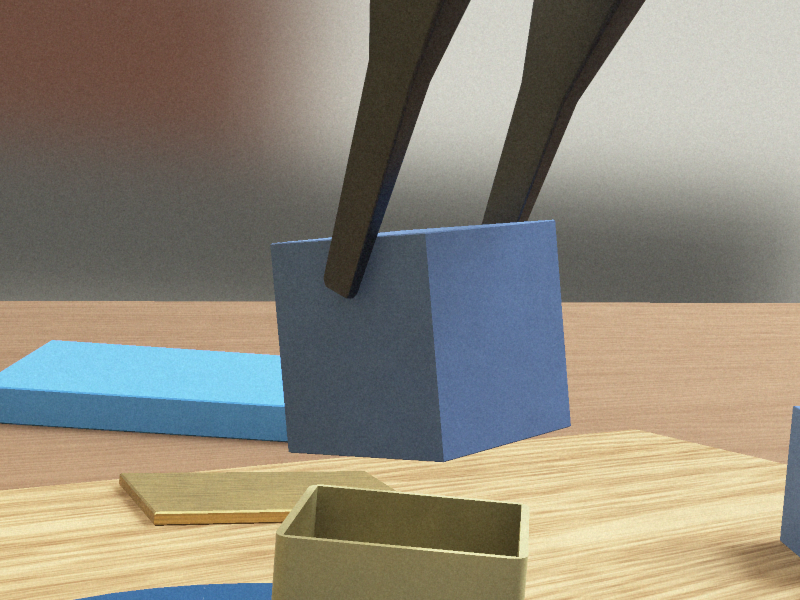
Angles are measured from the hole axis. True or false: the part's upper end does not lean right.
true
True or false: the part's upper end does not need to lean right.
false
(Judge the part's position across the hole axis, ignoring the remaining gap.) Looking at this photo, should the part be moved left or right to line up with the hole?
It should be moved left.
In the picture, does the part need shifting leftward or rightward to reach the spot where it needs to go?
It needs shifting leftward.
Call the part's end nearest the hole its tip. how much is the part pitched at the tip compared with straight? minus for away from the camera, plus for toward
+2°
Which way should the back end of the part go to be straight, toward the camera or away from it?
Toward the camera, by 2°.
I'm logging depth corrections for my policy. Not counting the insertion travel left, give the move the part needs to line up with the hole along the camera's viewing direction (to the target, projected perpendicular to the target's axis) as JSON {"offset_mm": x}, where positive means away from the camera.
{"offset_mm": -5}
